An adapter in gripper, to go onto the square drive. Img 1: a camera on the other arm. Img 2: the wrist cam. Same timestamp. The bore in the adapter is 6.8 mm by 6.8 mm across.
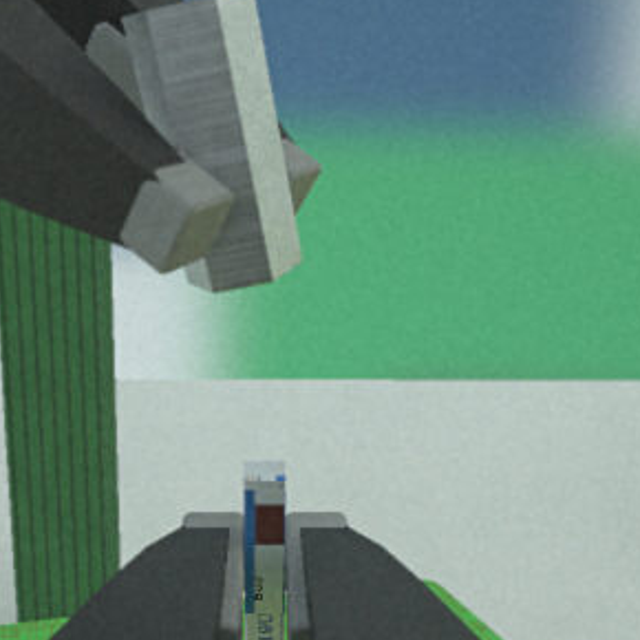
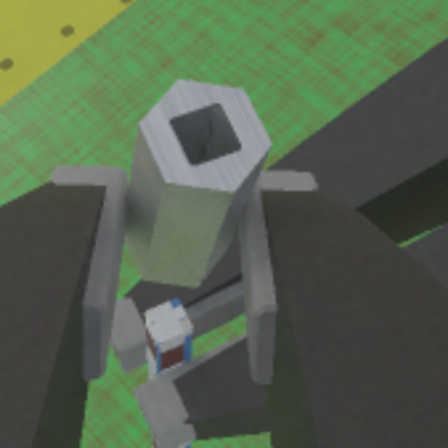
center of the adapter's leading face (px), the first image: (245, 273)
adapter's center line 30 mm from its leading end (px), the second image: (202, 146)
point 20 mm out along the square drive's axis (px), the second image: (167, 260)
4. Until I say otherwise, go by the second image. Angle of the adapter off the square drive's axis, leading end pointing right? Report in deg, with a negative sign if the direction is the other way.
-6
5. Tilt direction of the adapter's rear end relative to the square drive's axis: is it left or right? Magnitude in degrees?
right, 6°
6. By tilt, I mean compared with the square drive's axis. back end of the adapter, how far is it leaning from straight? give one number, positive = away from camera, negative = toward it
-10°
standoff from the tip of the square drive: 0.0300 m
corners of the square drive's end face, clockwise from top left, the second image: (144, 312), (177, 297), (193, 328), (159, 343)
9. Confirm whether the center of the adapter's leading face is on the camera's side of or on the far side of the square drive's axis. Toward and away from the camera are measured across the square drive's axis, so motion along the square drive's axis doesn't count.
camera's side
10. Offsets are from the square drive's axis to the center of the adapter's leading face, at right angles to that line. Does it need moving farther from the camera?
Yes.
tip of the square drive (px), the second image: (168, 320)
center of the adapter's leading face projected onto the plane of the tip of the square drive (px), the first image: (247, 470)
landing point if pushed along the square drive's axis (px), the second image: (175, 333)
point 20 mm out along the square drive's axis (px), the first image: (264, 343)
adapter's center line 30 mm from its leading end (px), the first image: (192, 31)
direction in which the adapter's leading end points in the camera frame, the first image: [0.20, 0.87, 0.45]
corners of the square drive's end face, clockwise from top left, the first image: (244, 461), (285, 461), (286, 480), (243, 480)
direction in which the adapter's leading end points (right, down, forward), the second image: [-0.13, 0.50, 0.86]
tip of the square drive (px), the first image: (264, 470)
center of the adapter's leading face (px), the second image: (174, 239)
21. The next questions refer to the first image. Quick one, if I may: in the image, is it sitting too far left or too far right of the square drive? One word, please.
left
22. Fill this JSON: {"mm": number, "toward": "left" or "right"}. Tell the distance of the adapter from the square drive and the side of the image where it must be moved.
{"mm": 2.7, "toward": "right"}
